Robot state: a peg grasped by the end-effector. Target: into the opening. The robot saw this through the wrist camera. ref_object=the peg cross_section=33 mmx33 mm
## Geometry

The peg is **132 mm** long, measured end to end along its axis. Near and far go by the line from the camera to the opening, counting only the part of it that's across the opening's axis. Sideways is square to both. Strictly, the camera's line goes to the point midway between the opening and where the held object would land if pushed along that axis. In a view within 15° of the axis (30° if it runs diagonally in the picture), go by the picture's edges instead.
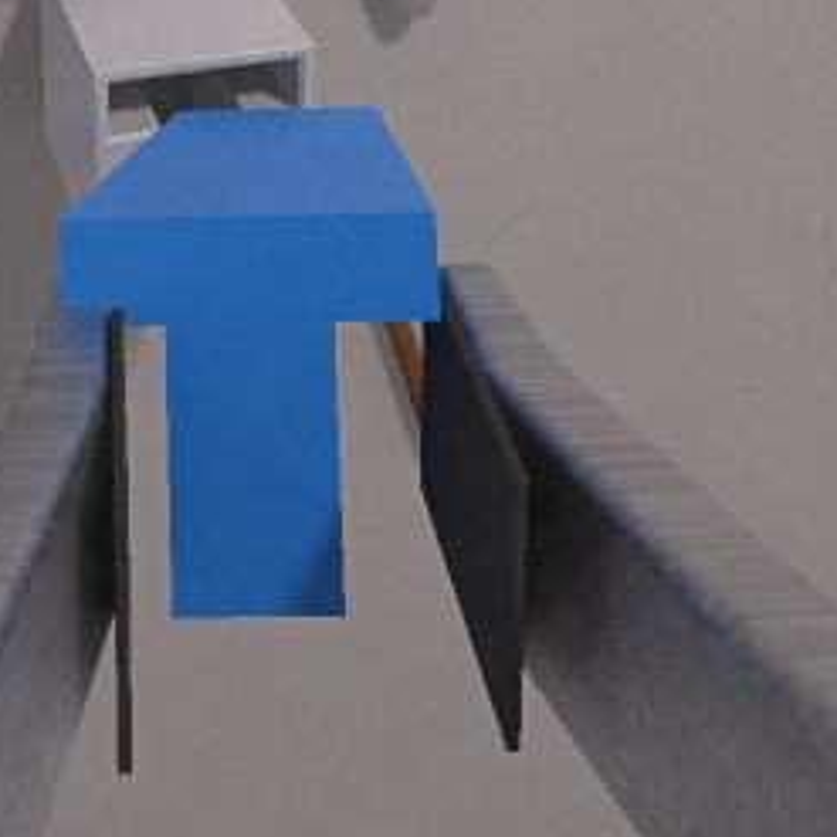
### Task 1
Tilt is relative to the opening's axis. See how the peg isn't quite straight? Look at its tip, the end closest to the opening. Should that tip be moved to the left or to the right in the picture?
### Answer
Left
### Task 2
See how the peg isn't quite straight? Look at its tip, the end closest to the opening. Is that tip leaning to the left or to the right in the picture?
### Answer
Right
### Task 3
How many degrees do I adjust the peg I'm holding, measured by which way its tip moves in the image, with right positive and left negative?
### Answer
-5°
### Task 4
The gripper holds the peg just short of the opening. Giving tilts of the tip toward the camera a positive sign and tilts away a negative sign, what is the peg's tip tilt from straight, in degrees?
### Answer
-29°
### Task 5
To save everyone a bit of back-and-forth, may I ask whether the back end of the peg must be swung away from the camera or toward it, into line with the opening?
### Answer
Away
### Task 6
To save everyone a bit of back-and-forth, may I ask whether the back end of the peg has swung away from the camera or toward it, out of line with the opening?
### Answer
Toward
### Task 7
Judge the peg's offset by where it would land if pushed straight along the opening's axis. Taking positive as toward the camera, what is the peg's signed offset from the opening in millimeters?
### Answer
-4.5 mm
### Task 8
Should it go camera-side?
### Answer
Yes.
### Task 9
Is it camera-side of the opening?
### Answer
No.
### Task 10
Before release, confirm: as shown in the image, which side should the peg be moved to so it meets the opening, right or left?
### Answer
Left
